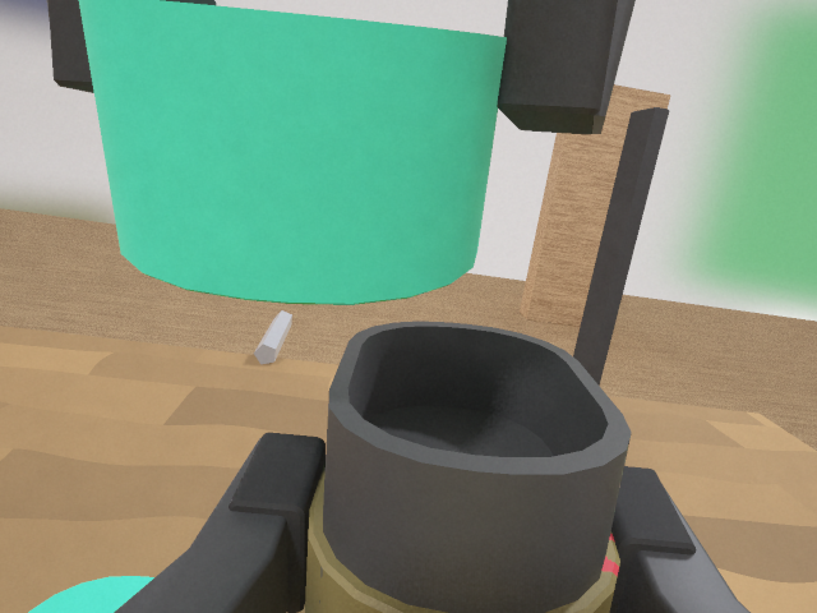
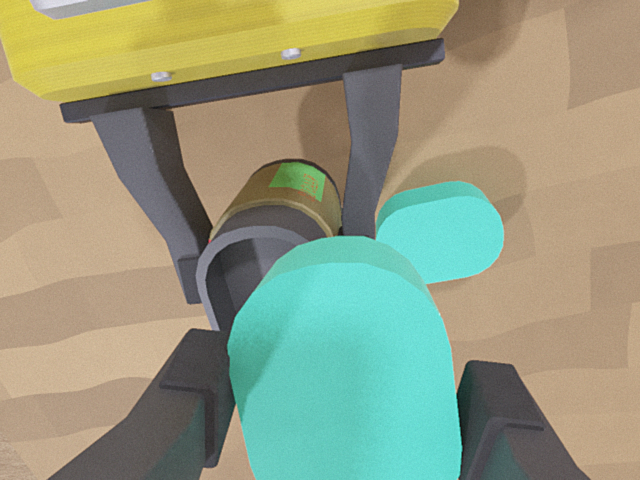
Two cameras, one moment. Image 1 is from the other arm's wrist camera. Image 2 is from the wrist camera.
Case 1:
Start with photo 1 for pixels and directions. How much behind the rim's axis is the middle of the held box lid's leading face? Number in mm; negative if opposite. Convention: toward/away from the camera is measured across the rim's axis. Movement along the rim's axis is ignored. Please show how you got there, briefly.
Photo 1: leading end at (323, 214), rim at (469, 373)
Photo 2: leading end at (348, 352), rim at (270, 312)
Let g be the gap along the axis, d the offset away from photo 1's camera, and s the offset to the right in photo 1
s ≈ -22.0 mm
In photo 1 it looks 18.7 mm out along the axis: 0.94 g + 0.34 d + 0.05 s = 18.7
In photo 2 it looks 4.3 mm out along the axis: 0.57 g + 0.73 d + 0.38 s = 4.3
Solving: g = 20.6 mm, d = 1.2 mm
Answer: 1.2
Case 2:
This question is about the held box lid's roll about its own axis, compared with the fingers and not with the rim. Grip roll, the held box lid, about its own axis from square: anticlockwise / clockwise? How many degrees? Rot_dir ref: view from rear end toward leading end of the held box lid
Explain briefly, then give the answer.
Across its leading end, its midline runs from (173, 200) to (472, 227)
Square in the fingers, that would run from (195, 190) to (468, 240)
So it's rolled about 16° anticlockwise
Answer: Anticlockwise, 16 deg
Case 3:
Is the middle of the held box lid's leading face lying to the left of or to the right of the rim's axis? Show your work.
Leading end at (323, 214), rim at (469, 373)
Gap along the axis ≈ 20.6 mm
Pushed straight on, it lands at (317, 358)
Its miss has a component of 152.9 px to the left
Scale that way ≈ 6.95 px/mm
Offset = 152.9 / 6.95 = 22.0 mm
Answer: Left
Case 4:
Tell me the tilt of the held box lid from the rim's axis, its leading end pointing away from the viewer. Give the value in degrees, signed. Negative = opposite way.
12
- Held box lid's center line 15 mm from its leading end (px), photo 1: (324, 94)
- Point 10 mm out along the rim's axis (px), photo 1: (477, 306)
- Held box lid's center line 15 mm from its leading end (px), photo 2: (346, 387)
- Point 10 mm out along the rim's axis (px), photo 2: (264, 334)
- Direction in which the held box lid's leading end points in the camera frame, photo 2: [0.08, -0.22, 0.97]
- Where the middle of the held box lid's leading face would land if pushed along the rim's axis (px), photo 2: (348, 305)
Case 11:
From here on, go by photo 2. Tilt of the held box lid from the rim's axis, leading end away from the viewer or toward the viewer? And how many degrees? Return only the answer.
Away, 11 deg
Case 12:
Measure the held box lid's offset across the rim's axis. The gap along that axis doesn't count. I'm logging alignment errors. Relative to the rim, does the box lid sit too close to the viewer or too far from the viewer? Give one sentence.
It sits too close to the viewer.
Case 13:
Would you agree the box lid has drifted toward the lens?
Yes
